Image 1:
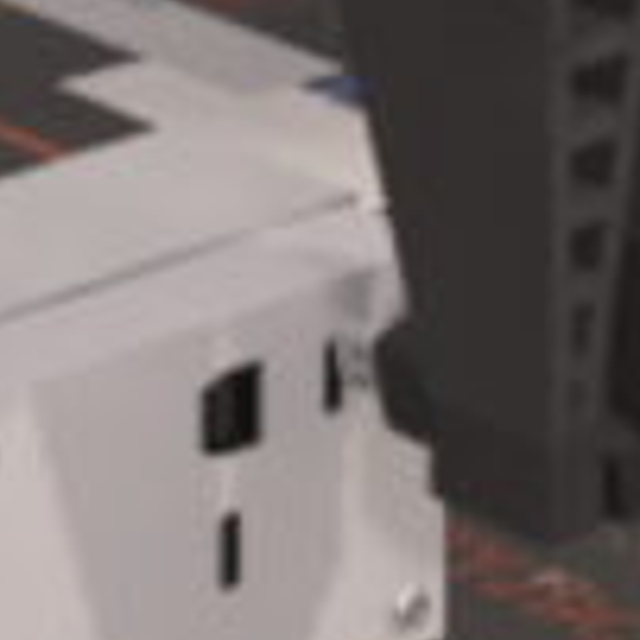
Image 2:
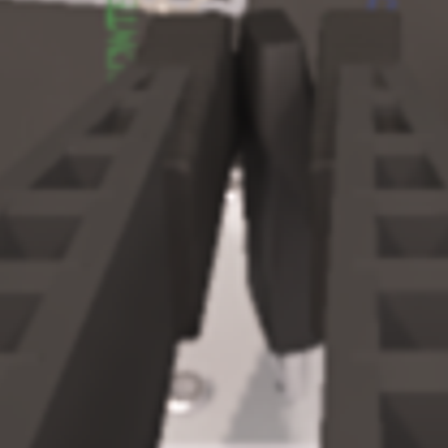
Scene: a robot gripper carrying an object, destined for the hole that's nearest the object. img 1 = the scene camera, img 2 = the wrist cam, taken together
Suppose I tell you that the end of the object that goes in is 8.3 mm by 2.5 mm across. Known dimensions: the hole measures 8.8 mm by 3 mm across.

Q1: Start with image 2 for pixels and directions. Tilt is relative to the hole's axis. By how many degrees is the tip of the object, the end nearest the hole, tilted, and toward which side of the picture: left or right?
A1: 2° to the right

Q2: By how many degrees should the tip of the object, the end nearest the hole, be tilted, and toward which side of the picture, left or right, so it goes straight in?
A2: 2° to the left

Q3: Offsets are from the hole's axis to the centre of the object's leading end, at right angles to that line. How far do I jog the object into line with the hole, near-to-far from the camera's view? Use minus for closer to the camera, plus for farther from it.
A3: +3 mm

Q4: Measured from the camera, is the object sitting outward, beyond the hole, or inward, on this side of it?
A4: Inward

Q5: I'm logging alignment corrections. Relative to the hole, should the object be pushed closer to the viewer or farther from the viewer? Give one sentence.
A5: It should be pushed farther from the viewer.

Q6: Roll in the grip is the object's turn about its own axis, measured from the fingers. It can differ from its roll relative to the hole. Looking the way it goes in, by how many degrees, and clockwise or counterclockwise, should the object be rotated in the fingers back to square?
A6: It should be rotated 18° clockwise back to square.

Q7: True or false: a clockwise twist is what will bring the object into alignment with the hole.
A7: True

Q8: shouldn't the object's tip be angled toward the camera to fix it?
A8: no

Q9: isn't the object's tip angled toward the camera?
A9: yes
